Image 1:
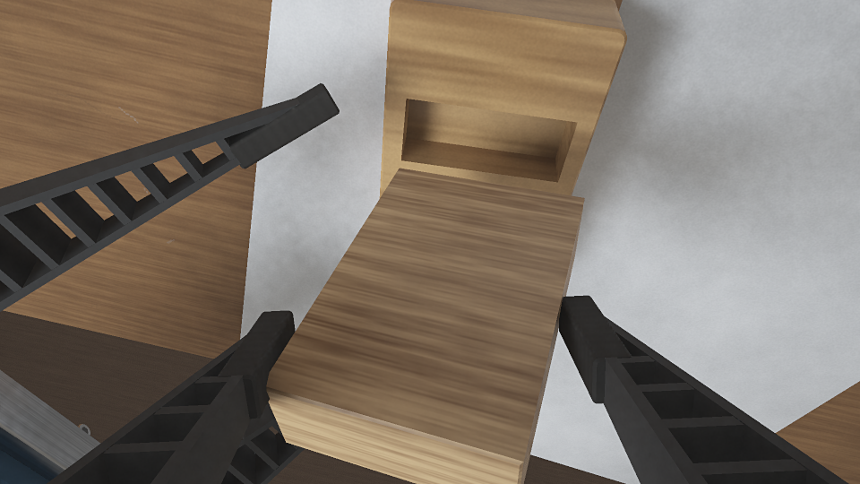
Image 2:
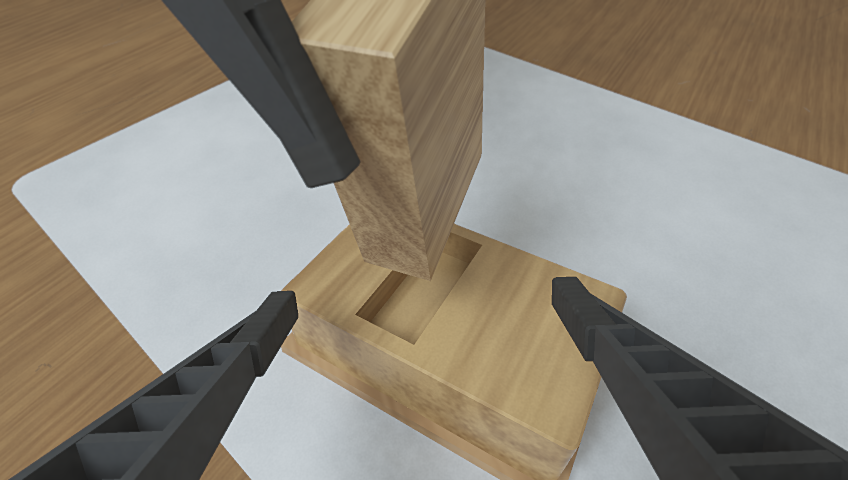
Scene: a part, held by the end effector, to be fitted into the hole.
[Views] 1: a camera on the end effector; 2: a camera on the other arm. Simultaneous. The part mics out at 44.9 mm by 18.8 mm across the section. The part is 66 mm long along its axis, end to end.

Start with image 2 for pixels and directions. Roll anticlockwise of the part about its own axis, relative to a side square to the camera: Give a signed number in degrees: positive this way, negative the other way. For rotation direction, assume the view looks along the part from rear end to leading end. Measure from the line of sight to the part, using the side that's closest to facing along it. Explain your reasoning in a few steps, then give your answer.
Across its leading end, its midline runs from (398, 199) to (456, 213)
Square to the camera, that would run from (396, 210) to (458, 201)
So it's rolled about 27° clockwise
So: -27
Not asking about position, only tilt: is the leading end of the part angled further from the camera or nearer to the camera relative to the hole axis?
Further
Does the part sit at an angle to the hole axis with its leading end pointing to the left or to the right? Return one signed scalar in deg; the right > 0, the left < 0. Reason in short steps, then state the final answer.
Leading end at (427, 206)
50 mm back along its center line: (405, 50)
If it were straight, that would be at (431, 23)
The difference has a component of 24.6 px to the left
At about 4.98 px/mm, that's 24.6 / 4.98 = 4.9 mm
Its rear end leans asin(4.9 / 50) = 6° that way, so its leading end points to the right
So: 6
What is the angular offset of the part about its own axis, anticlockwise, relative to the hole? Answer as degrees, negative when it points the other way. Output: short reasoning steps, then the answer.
Across its leading end, its midline runs from (398, 199) to (456, 213)
Matched to the hole, that would run from (400, 195) to (454, 217)
So it's rolled about 9° anticlockwise
So: 9
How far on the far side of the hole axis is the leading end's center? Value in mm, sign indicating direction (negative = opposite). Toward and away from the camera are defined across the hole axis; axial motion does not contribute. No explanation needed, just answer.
1.1
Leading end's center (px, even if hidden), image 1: (487, 211)
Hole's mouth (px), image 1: (485, 142)
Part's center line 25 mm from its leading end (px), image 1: (458, 282)
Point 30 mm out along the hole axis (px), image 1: (482, 211)
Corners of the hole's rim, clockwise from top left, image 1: (406, 98), (577, 122), (558, 182), (401, 160)
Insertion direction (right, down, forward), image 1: [0.09, -0.69, 0.71]
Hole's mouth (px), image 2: (423, 277)
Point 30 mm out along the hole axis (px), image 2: (424, 207)
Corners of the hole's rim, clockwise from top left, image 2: (430, 224), (482, 244), (414, 344), (355, 314)
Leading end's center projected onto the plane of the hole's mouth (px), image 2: (425, 274)
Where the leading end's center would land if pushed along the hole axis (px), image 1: (489, 142)
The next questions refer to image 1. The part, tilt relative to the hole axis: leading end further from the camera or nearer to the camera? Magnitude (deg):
1° further
